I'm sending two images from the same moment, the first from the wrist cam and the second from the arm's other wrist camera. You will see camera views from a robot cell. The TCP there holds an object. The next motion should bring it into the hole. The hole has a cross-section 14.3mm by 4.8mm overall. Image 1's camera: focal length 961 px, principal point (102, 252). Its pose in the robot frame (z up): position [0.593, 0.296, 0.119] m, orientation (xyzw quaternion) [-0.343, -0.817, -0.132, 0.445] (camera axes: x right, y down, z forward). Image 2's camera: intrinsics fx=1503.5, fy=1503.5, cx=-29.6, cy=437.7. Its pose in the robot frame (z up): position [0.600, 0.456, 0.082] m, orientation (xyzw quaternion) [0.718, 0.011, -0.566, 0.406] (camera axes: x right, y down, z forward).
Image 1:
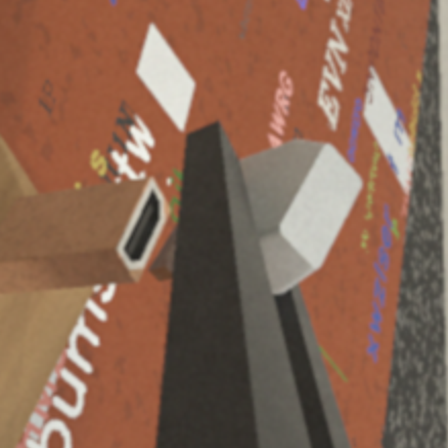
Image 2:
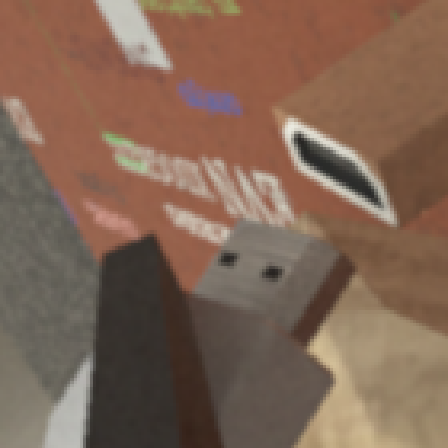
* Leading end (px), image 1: (178, 245)
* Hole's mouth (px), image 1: (144, 228)
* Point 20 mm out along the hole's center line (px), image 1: (257, 214)
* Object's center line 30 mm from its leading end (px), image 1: (320, 205)
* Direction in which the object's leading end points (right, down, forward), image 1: [-0.53, 0.16, 0.83]
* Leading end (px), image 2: (290, 238)
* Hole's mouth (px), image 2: (333, 166)
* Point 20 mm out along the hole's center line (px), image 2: (154, 290)
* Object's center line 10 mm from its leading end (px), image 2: (230, 333)
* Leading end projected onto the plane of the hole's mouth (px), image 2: (366, 185)
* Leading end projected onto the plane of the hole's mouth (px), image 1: (132, 250)

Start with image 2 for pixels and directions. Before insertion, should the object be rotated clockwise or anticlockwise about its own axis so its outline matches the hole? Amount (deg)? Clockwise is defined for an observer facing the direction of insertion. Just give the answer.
Clockwise, 1°

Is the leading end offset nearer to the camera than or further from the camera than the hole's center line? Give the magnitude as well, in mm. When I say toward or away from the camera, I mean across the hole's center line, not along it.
Nearer, 4 mm

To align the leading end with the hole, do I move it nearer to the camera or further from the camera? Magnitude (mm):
Further, 4 mm

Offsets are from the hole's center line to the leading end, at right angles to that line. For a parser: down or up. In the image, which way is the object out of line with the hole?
down

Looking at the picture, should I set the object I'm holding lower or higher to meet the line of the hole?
higher

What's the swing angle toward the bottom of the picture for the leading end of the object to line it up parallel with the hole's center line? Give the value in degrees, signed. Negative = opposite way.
+23

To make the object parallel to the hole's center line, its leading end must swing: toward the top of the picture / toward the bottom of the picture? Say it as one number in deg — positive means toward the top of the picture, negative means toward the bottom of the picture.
-23
